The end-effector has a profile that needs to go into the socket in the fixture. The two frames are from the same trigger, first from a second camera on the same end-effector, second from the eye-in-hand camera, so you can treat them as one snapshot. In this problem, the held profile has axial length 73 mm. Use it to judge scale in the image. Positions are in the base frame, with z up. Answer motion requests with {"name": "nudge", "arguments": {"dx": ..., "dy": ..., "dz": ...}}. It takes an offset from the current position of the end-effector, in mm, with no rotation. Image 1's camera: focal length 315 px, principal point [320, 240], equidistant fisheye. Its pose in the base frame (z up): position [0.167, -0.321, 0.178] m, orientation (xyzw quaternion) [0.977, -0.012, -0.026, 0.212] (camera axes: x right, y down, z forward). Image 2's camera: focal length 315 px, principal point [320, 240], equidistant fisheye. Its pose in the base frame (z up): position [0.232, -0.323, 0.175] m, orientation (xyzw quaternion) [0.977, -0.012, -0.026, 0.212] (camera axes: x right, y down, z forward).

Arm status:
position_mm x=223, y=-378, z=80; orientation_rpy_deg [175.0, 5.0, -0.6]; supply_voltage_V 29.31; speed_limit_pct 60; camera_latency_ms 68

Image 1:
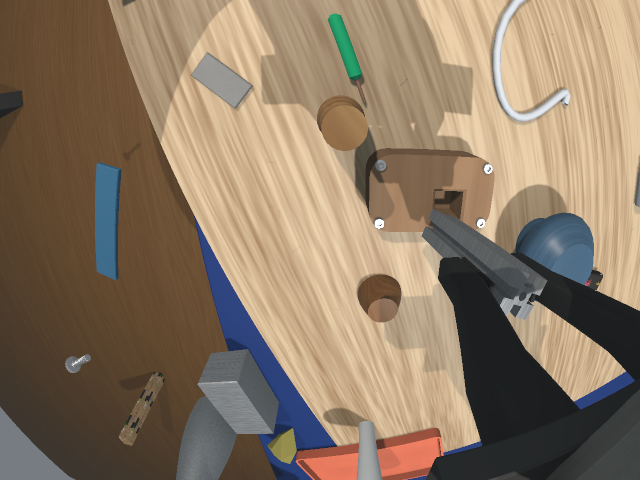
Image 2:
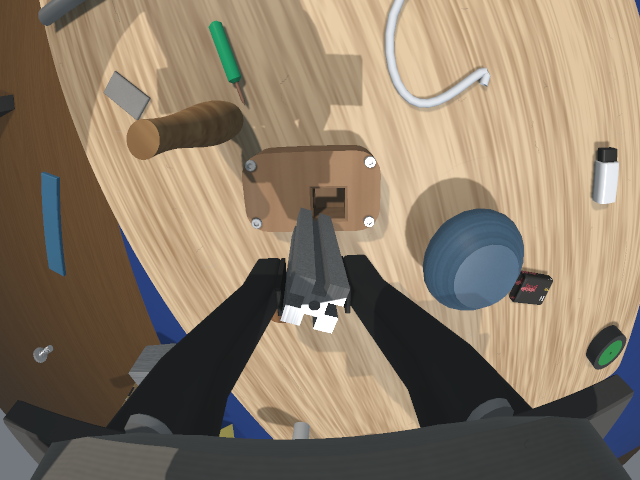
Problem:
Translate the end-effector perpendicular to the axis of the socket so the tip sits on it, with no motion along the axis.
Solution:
{"name": "nudge", "arguments": {"dx": 9, "dy": 7, "dz": 0}}
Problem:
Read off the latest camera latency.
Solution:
68 ms
